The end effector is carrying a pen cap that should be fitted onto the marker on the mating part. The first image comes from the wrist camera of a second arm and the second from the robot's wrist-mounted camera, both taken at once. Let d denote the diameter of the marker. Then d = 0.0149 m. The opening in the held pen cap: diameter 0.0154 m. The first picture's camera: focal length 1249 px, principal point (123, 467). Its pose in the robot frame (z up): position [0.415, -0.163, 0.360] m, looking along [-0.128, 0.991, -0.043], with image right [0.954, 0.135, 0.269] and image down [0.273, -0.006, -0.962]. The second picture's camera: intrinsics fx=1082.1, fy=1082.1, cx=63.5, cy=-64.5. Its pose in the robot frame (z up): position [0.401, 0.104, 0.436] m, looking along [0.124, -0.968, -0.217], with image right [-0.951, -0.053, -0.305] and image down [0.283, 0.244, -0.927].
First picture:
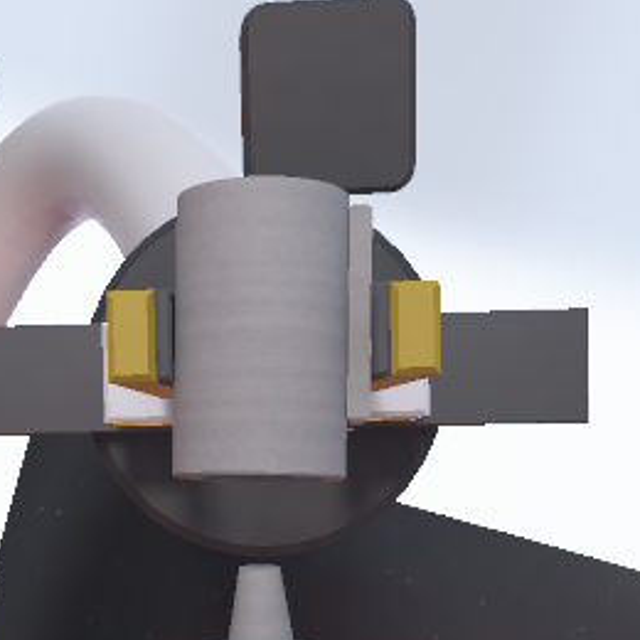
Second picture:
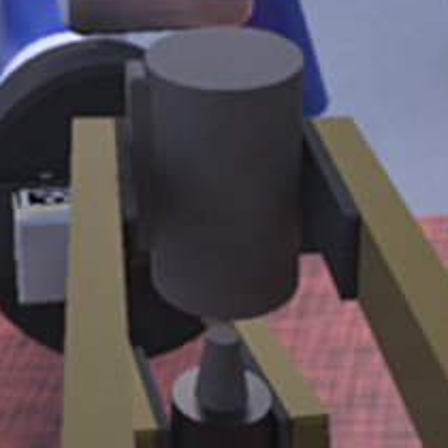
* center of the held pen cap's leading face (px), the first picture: (258, 478)
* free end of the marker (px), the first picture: (259, 567)
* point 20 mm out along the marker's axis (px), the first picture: (256, 385)
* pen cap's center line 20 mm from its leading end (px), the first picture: (261, 300)
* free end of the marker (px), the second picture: (222, 334)
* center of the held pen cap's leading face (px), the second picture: (224, 275)
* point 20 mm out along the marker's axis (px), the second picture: (225, 197)
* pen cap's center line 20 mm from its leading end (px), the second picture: (223, 138)
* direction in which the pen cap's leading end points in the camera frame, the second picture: [0.05, 0.95, 0.30]
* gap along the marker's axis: 9.7 mm
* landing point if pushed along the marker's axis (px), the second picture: (223, 341)
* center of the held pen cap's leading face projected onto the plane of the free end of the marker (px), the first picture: (260, 565)

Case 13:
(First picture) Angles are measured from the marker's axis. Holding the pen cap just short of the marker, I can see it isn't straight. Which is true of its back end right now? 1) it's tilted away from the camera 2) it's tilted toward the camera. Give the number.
1

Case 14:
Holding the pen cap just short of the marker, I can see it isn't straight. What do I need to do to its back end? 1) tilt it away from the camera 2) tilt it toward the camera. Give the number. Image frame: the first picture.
2

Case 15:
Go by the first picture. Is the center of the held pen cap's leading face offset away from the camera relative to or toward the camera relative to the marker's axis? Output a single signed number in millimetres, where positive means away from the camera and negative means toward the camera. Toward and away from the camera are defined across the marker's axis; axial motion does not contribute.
1.7

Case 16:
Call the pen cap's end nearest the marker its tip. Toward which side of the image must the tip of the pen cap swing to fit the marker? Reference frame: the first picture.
Right

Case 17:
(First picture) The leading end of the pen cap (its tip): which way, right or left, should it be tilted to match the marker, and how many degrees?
Right, 2°
